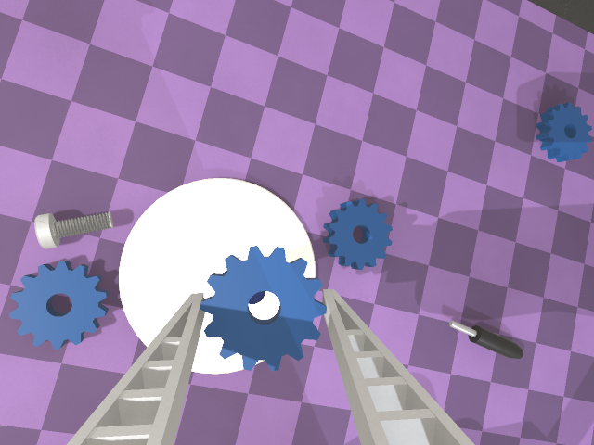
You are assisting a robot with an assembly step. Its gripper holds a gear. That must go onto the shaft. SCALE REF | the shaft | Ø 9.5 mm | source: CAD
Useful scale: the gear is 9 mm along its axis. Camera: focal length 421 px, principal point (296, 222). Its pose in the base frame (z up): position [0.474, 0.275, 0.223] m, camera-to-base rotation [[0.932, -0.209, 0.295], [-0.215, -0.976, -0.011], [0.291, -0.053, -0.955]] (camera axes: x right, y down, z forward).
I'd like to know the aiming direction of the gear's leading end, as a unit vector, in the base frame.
[0.20, -0.05, -0.98]
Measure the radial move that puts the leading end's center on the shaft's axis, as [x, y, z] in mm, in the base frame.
[0.3, 2.3, 0.0]
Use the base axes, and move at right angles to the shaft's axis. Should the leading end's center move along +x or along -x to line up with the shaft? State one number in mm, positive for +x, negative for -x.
0.3
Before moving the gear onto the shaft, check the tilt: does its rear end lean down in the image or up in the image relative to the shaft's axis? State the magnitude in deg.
0°
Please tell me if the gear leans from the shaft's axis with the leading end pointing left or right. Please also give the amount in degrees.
12° right
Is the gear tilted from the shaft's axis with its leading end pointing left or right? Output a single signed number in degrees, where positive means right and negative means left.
12
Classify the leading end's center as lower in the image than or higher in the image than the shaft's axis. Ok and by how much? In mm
2.3 mm lower
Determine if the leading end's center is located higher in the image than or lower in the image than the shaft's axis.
lower
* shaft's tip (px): (253, 291)
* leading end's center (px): (264, 304)
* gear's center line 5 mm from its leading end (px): (264, 306)
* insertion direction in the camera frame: [-0.29, 0.05, 0.96]
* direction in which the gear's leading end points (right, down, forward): [-0.09, 0.06, 0.99]
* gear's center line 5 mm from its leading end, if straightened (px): (267, 306)
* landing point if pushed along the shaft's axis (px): (253, 297)
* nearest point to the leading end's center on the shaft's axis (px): (263, 296)
